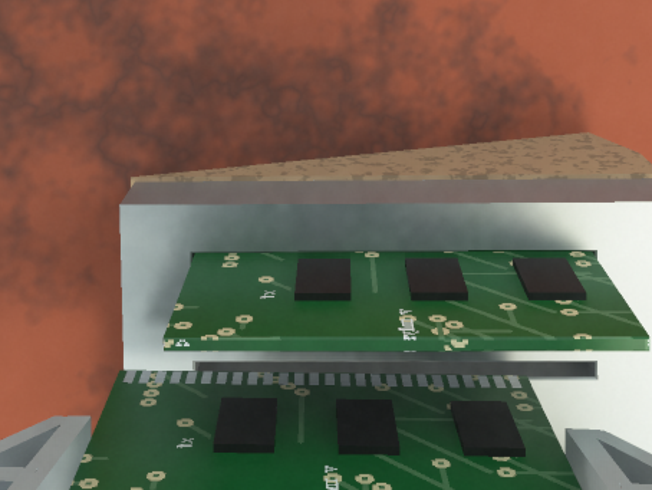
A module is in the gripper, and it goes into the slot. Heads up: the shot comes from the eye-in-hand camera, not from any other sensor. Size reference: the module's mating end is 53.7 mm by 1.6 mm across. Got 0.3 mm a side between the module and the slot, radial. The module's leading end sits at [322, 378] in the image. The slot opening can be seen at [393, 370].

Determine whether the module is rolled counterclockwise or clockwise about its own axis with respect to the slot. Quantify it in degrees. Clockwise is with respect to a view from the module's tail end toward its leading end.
2° clockwise
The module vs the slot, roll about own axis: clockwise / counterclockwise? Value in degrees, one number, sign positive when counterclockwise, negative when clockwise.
-2
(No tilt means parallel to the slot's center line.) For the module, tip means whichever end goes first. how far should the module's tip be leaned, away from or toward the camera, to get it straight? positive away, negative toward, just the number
-2°
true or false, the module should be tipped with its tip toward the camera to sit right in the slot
true
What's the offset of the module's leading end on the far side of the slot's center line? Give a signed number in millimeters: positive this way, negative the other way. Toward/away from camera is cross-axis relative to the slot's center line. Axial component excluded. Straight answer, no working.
-1.2
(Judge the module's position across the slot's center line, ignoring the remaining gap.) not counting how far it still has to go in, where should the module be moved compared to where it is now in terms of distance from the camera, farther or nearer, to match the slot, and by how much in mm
farther, 1.2 mm
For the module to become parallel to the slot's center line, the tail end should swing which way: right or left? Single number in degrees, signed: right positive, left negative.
-2
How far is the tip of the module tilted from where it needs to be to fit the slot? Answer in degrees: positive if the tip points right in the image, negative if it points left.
-2°
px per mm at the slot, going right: 7.4
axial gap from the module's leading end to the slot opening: 4.1 mm
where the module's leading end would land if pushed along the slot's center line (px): [323, 364]
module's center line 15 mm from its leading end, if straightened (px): [321, 438]
